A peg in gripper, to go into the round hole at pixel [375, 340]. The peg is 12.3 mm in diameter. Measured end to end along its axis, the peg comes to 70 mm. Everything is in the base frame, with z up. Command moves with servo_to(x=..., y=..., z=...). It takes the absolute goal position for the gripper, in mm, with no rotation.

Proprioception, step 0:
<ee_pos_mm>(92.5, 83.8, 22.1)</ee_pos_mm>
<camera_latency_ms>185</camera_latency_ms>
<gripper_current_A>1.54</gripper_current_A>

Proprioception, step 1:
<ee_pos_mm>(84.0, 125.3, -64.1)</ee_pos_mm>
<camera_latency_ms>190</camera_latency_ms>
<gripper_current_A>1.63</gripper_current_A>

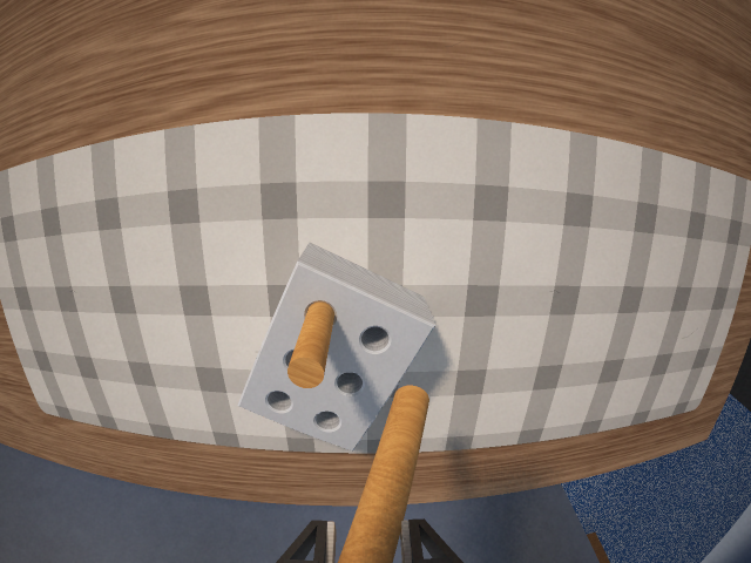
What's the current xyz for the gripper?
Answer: (84.0, 125.3, -64.1)

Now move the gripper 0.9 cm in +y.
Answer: servo_to(x=84.0, y=134.3, z=-64.1)
